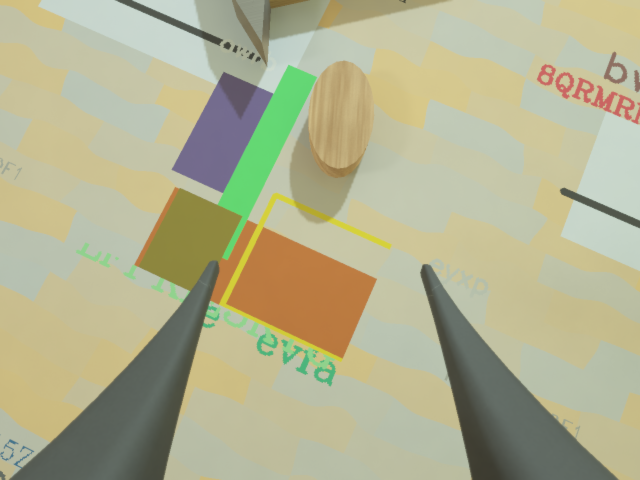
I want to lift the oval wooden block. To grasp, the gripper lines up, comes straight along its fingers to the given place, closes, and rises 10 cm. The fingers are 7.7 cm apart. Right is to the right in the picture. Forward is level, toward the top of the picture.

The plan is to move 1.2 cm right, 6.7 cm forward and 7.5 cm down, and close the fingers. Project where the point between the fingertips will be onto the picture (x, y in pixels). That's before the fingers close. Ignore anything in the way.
[338, 164]

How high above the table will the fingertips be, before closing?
1.3 cm

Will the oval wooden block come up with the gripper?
No.

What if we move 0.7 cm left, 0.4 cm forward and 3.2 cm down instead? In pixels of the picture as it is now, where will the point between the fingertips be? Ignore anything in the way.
[304, 261]

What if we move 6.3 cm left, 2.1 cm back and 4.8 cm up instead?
[47, 350]

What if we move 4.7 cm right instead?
[442, 266]

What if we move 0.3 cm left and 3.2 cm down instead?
[312, 269]
